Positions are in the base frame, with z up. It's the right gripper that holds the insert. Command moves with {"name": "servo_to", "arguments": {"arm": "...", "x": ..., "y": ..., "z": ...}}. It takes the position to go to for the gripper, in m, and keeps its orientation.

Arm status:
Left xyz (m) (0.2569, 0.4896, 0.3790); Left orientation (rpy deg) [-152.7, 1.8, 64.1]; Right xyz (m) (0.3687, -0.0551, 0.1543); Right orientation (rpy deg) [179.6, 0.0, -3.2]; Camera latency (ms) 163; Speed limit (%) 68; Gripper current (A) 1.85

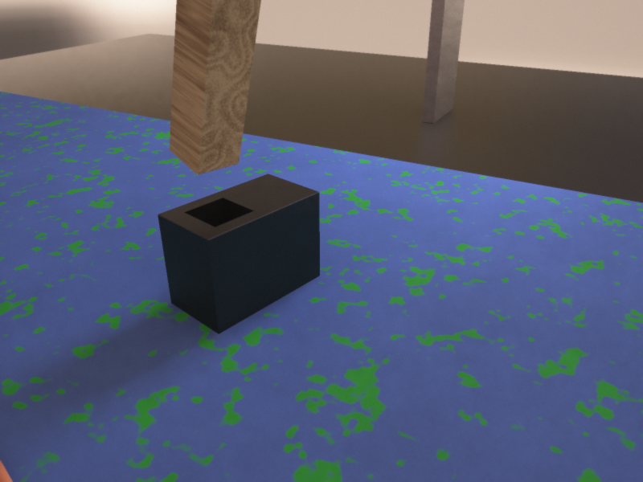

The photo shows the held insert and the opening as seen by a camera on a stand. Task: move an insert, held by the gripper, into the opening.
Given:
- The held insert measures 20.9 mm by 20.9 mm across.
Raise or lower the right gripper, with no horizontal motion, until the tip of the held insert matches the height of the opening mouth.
{"name": "servo_to", "arguments": {"arm": "right", "x": 0.3687, "y": -0.0551, "z": 0.1325}}
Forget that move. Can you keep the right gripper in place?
{"name": "servo_to", "arguments": {"arm": "right", "x": 0.3687, "y": -0.0551, "z": 0.1543}}
